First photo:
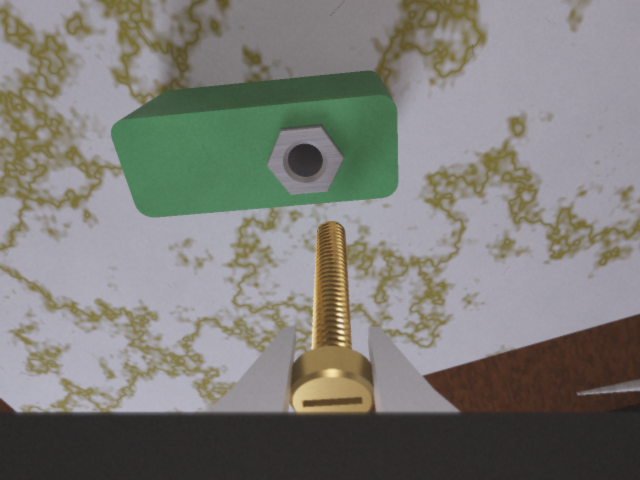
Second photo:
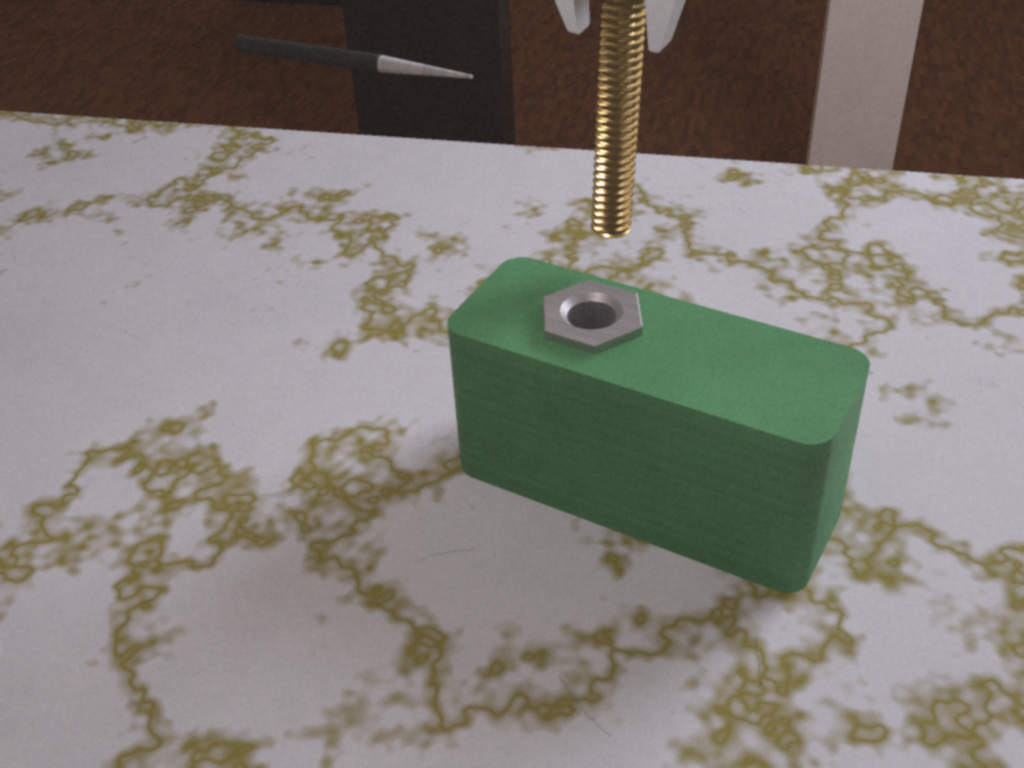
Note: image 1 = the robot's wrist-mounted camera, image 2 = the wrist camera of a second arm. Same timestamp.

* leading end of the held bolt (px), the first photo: (331, 232)
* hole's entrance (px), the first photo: (305, 162)
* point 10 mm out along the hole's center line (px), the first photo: (303, 173)
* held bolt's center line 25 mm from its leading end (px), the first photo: (331, 279)
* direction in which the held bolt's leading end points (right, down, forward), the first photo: [0.00, -0.57, 0.82]
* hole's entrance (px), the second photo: (591, 310)
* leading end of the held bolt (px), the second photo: (610, 229)
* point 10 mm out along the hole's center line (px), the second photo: (591, 274)
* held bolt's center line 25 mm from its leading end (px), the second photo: (616, 132)
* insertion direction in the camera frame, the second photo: [0.04, 0.77, 0.64]
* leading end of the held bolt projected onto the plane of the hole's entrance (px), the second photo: (610, 254)
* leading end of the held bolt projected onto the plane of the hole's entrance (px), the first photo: (331, 222)

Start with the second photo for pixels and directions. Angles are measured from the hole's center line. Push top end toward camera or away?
toward

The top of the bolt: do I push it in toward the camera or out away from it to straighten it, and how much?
In toward the camera, 4 degrees

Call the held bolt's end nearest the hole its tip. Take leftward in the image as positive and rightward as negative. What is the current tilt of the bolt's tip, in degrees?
2°

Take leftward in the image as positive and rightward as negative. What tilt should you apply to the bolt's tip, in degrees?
-2°

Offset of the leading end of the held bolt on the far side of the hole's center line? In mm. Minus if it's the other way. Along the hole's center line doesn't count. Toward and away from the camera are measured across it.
23.5

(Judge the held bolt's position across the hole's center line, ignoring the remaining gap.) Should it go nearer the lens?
Yes

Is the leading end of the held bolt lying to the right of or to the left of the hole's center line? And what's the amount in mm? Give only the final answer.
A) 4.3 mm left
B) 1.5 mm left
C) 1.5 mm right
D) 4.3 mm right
D

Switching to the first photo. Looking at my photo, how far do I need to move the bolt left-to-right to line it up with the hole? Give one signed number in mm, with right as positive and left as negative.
-9.9 mm

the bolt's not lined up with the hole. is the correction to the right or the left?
to the left
